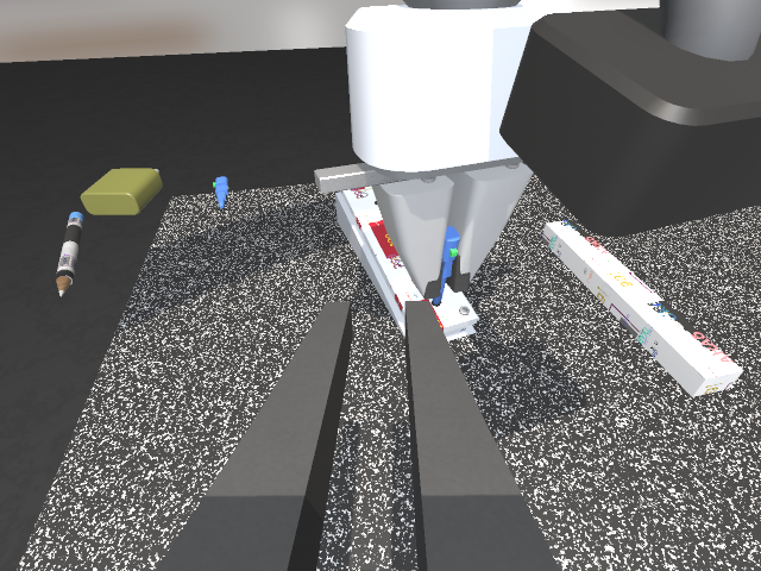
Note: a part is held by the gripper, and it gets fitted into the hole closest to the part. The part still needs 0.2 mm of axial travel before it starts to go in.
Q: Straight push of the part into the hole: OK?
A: Yes. It's lined up and straight, so slide it straight in.
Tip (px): (435, 302)
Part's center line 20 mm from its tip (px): (441, 277)
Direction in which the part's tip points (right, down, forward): [-0.02, 0.66, 0.75]
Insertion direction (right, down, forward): [-0.05, 0.67, 0.74]
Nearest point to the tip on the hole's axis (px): (435, 302)
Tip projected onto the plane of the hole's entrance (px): (435, 303)
